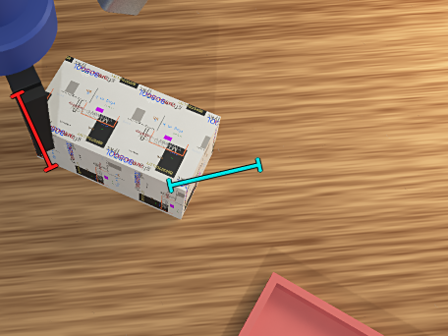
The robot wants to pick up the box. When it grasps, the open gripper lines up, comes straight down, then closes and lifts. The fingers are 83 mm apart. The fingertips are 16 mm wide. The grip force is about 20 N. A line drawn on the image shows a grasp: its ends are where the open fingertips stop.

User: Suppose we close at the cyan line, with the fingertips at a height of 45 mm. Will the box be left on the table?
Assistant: Yes.
